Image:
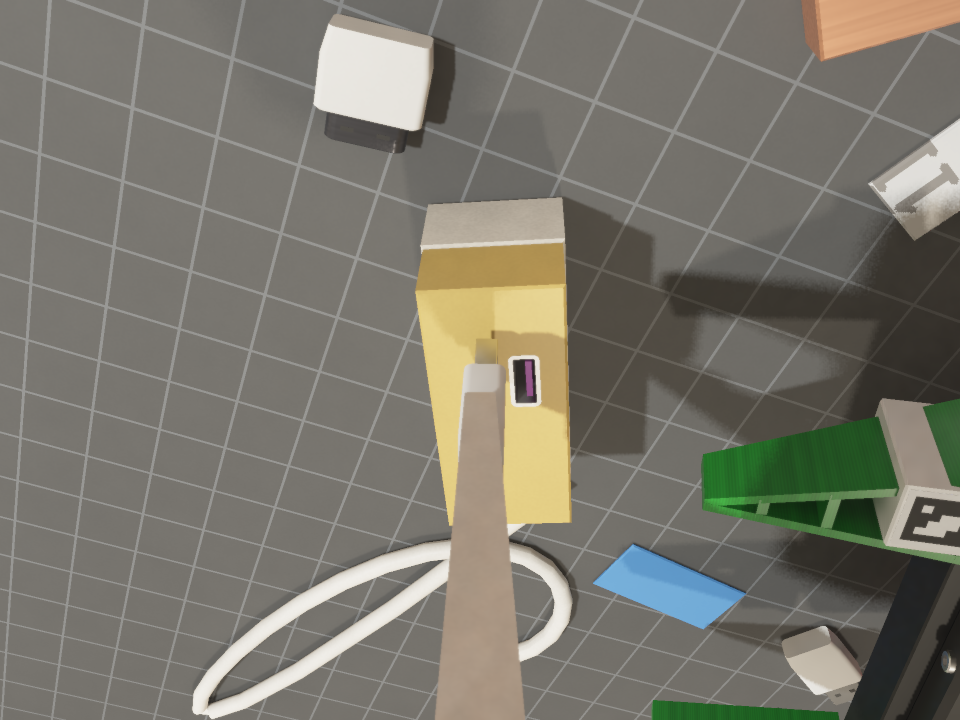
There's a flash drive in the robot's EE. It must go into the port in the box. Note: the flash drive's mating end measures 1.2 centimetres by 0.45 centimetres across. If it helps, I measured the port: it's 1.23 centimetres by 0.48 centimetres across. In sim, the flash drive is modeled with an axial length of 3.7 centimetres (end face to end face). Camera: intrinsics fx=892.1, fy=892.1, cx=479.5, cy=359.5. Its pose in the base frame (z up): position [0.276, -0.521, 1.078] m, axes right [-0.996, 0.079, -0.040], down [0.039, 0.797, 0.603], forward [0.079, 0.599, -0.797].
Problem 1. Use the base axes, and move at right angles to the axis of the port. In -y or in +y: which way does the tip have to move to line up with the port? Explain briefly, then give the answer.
Move right ≈ 8.2 mm, along [-1.00, 0.08, 0.00]
Move away from the camera ≈ 8.7 mm, along [0.08, 1.00, 0.00]
y: 8.2 × 0.08 + 8.7 × 1.0 = 9.4 mm
Answer: +y
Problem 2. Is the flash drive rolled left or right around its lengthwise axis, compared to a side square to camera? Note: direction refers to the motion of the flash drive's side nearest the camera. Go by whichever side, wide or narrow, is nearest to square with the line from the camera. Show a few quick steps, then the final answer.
Across its tip, its midline runs from x=476, y=361 to x=497, y=361
Square to the camera, that would run from x=476, y=360 to x=497, y=362
So it's rolled about 2° left
Answer: Left
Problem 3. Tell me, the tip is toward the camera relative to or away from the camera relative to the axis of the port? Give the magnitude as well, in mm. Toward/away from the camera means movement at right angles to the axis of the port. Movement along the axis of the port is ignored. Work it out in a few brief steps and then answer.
Tip at x=487, y=361, port at x=525, y=381
Gap along the axis ≈ 4.6 mm
Pushed straight in, it lands at x=487, y=348
Its miss has a component of 32.2 px toward the camera
Scale that way ≈ 3.71 px/mm
Offset = 32.2 / 3.71 = 8.7 mm
Answer: 8.7 mm toward
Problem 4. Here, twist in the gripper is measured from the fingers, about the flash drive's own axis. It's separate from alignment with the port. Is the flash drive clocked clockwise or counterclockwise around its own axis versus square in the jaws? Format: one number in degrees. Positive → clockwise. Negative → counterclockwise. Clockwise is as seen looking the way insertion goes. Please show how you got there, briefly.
Across its tip, its midline runs from x=476, y=361 to x=497, y=361
Square in the fingers, that would run from x=476, y=361 to x=497, y=361
So it's rolled about 0°
Answer: 0
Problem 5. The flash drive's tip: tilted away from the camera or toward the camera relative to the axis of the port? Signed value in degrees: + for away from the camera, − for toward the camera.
0
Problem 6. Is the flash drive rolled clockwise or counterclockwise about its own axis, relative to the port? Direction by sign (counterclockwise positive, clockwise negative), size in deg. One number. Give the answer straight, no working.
-5
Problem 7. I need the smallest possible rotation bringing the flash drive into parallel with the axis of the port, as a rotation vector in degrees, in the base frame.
[0, 0, 0]
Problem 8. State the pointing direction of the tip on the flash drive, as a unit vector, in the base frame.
[0.00, 0.00, -1.00]
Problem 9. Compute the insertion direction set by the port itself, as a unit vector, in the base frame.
[0.00, 0.00, -1.00]
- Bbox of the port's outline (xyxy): [512, 358, 537, 403]
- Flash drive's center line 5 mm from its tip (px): x=486, y=376
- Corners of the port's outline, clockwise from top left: x=512, y=359, x=534, y=358, x=537, y=402, x=515, y=403
